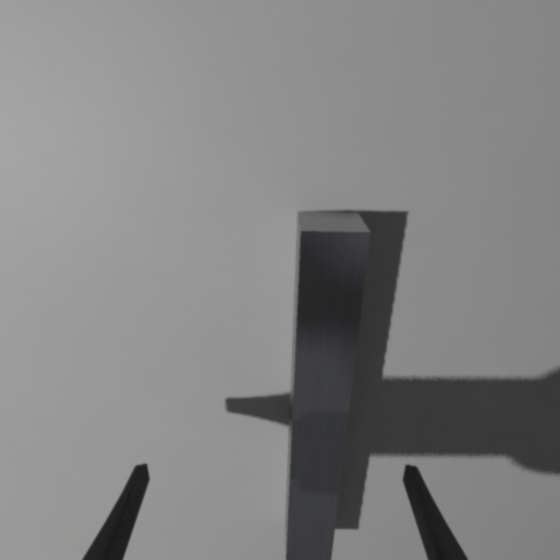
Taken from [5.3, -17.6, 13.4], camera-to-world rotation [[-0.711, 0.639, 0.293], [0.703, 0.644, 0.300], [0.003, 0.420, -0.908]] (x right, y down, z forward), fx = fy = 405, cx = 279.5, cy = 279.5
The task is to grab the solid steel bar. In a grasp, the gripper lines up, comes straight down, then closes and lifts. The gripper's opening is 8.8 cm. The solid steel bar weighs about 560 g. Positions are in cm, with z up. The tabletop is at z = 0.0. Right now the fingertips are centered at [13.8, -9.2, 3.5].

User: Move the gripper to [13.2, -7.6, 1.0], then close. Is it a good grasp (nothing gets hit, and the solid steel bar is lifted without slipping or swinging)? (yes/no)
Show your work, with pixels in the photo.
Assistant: Open fingertips: [207, 433] and [421, 433]
Their height above the table: 1.0 cm
Way in: clear.
The fingers overlap it by 1.1 cm from their tips.
Width at the pads: 2.0 cm
Once gripped, the pads press on it head-on.
Weight: about 560 g
Center of mass: [316, 417], 0.9 cm horizontally from the middle of where it's gripped
The pads can hold that.
Answer: yes

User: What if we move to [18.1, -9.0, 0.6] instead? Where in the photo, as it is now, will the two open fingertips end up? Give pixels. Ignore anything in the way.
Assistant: [112, 467] and [310, 468]

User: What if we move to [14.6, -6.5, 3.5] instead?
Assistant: [194, 519] and [431, 519]

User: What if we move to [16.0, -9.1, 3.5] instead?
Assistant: [113, 504] and [355, 505]
